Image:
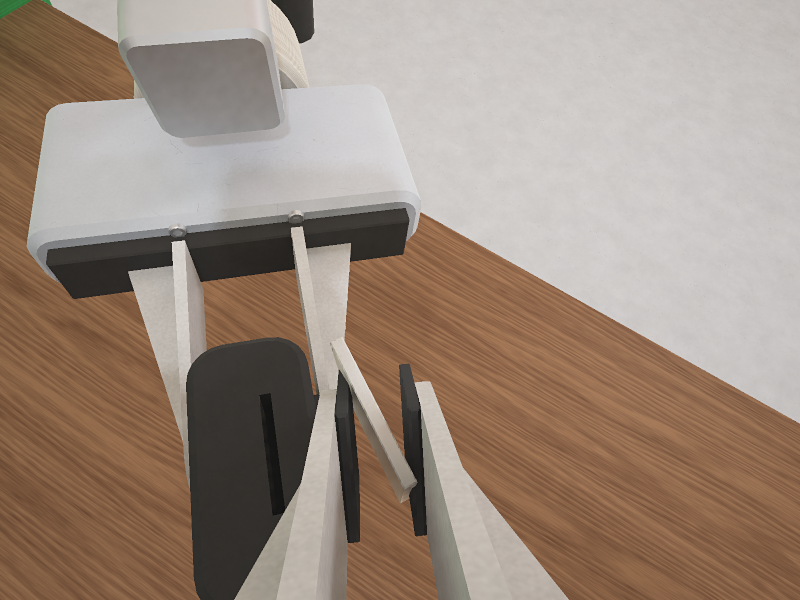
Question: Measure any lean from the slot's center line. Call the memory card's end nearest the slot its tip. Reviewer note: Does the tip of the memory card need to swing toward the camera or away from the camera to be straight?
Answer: The tip needs to swing 7° toward the camera.
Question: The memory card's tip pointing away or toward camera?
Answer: away
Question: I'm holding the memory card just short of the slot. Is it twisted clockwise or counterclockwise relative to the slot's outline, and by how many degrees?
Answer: Counterclockwise, 15 degrees.
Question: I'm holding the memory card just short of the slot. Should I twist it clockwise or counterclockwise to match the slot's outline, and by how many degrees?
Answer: Clockwise, 15 degrees.
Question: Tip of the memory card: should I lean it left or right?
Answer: Left.
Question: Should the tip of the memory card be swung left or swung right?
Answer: It should be swung left.
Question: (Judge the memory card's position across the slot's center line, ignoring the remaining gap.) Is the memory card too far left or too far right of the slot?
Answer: right
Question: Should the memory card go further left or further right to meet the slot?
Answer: left
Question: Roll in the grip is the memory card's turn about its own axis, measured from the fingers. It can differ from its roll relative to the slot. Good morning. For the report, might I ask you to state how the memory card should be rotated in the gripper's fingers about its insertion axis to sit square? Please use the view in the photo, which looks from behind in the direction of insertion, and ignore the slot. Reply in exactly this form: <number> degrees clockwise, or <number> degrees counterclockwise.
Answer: 23 degrees clockwise
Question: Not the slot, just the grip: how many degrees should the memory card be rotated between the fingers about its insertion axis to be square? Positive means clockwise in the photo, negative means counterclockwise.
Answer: 23°
